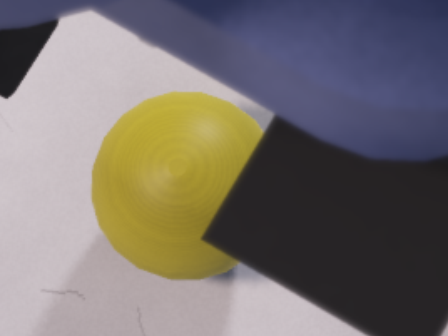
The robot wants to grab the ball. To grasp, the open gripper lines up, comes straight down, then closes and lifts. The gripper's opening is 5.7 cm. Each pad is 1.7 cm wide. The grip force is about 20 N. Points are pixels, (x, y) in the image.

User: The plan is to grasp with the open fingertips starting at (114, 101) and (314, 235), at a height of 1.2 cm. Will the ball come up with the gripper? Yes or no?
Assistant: Yes
